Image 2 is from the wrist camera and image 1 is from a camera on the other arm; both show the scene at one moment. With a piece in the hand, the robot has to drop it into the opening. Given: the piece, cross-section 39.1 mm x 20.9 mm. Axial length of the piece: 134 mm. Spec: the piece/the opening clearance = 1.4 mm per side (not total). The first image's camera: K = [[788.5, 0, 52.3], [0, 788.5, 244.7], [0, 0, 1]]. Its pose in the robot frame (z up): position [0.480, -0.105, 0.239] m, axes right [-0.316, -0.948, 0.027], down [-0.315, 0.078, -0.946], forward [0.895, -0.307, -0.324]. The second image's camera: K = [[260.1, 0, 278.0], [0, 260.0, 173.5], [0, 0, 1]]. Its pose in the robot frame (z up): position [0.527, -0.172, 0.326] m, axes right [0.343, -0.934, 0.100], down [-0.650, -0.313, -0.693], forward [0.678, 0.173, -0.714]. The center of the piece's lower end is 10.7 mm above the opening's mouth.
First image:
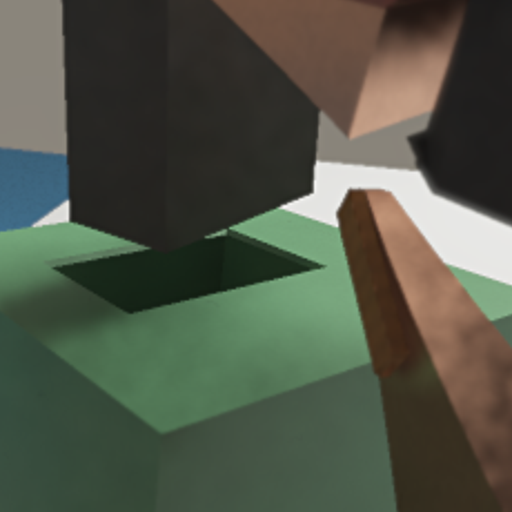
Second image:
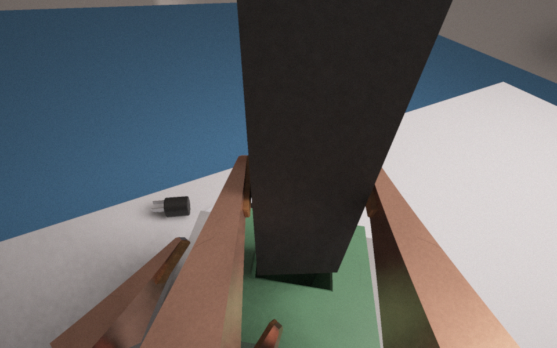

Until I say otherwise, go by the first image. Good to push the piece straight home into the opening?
Not yet. Swing the piece's rear end 3° to the right and 3° away from the viewer, pivoting on its tip. Twist it 10° clockwise, as seen from its rear end. Then slide it straight in.

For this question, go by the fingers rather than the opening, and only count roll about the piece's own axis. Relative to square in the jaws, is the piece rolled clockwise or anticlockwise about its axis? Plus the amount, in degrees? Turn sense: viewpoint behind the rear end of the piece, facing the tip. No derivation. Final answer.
Anticlockwise, 3°

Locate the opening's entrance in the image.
(185, 264)

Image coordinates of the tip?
(195, 207)

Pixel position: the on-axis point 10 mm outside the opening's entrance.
(190, 209)

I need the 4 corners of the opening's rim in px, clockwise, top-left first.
(49, 262), (226, 229), (319, 266), (130, 310)

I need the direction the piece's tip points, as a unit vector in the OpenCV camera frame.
[0.04, 0.93, 0.36]

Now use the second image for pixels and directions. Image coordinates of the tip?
(295, 254)

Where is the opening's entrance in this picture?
(292, 261)

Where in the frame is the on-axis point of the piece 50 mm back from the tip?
(305, 189)

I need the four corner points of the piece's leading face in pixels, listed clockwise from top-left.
(257, 237), (329, 235), (337, 272), (257, 275)

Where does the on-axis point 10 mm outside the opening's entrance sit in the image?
(295, 252)

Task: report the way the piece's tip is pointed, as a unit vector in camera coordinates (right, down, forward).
[-0.03, 0.71, 0.71]

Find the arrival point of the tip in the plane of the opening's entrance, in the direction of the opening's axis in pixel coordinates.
(292, 263)

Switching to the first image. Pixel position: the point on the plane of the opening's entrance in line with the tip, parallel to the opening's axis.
(190, 266)
